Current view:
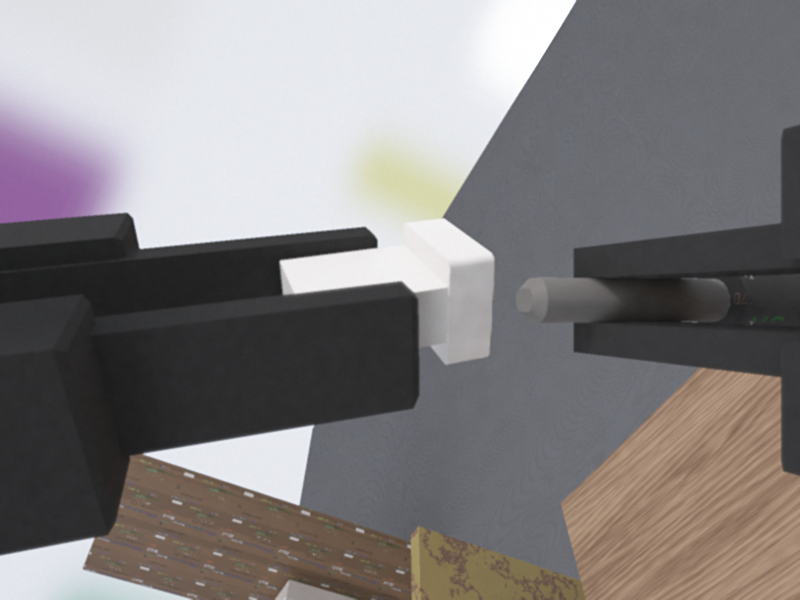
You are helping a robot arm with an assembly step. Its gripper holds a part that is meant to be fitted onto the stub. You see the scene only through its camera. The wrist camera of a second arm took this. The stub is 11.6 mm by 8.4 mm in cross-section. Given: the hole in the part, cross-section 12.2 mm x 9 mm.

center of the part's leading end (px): x=465, y=284
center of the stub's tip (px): x=524, y=300
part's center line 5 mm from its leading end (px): x=440, y=288
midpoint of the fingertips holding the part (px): x=395, y=307
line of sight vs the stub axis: 66°
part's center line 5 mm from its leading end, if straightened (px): x=439, y=284
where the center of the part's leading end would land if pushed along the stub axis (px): x=520, y=284
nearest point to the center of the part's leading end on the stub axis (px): x=468, y=300
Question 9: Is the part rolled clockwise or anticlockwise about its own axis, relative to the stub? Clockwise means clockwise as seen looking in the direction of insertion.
clockwise
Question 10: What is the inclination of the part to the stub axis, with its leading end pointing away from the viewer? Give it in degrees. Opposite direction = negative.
5
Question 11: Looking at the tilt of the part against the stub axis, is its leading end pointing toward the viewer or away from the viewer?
away
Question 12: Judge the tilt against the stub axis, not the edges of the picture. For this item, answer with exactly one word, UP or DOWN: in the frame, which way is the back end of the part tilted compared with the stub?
DOWN
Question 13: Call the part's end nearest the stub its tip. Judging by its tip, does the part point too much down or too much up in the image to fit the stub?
up
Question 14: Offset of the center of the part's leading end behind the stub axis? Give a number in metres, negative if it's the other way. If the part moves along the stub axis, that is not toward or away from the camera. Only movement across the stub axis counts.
0.0018
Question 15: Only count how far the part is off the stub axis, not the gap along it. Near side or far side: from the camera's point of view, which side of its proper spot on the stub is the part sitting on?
Far side
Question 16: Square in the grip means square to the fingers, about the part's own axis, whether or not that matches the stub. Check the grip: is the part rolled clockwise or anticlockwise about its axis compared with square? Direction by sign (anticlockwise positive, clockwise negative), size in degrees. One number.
0
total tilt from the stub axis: 10°
